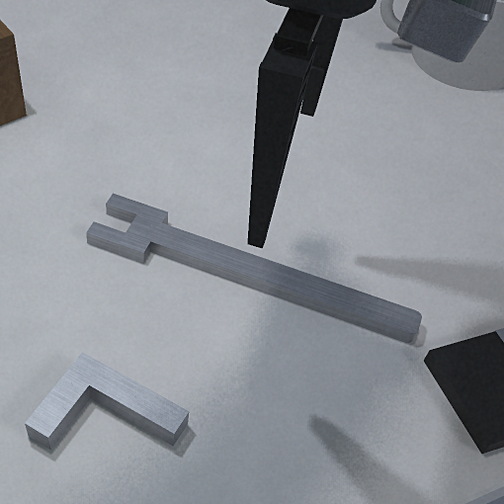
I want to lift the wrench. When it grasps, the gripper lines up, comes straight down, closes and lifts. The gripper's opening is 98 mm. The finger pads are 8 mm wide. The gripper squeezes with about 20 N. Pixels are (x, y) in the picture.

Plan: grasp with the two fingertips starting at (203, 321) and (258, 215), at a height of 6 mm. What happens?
It's held firmly, and lifts cleanly.
